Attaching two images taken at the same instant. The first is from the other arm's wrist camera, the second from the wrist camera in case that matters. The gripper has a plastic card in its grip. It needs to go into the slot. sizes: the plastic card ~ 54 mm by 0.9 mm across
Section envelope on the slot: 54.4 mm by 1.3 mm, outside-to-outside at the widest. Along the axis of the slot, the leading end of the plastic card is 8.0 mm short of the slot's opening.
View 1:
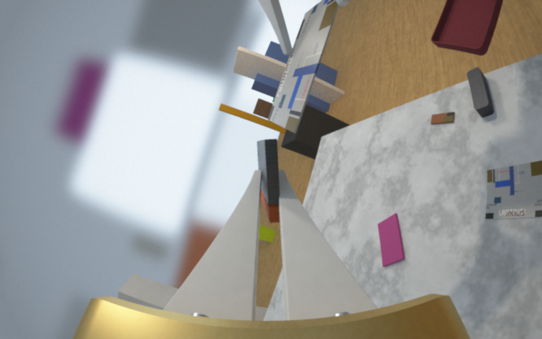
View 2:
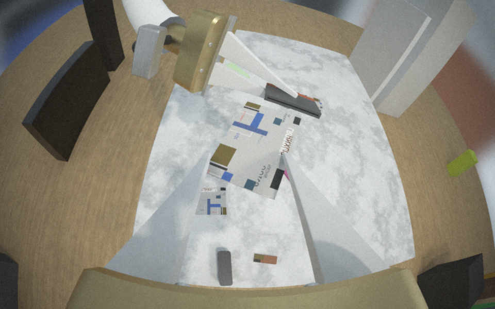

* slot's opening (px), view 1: [264, 140]
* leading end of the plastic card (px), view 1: [278, 125]
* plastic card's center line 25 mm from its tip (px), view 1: [292, 85]
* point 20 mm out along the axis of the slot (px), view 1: [263, 110]
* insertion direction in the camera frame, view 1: [0.05, 0.99, 0.12]
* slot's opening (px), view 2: [293, 106]
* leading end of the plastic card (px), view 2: [273, 109]
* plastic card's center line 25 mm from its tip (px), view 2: [265, 126]
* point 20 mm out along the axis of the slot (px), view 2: [295, 114]
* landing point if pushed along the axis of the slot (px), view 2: [273, 106]
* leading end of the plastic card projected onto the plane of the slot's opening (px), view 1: [279, 138]
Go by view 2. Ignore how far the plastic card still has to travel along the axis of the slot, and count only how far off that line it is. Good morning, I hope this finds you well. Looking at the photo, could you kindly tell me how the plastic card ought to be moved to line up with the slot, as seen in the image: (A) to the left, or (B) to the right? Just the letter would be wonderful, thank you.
B
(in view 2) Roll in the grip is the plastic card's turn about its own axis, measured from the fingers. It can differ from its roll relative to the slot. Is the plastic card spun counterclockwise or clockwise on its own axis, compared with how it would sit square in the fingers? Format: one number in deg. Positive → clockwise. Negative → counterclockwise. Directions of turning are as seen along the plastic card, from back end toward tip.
+3
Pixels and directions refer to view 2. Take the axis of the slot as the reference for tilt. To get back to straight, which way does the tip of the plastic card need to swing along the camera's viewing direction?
Away from the camera
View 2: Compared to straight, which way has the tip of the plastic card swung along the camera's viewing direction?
Toward the camera
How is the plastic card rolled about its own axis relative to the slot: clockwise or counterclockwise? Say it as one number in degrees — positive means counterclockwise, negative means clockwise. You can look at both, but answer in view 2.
+8
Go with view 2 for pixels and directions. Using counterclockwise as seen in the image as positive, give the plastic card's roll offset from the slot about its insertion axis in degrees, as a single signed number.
8
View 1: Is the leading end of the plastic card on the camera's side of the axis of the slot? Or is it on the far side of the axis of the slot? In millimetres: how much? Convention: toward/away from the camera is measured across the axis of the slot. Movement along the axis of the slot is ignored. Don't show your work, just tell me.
17.4 mm to the camera's side
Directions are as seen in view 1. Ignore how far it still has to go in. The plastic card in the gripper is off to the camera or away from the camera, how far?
To the camera, 17.4 mm.
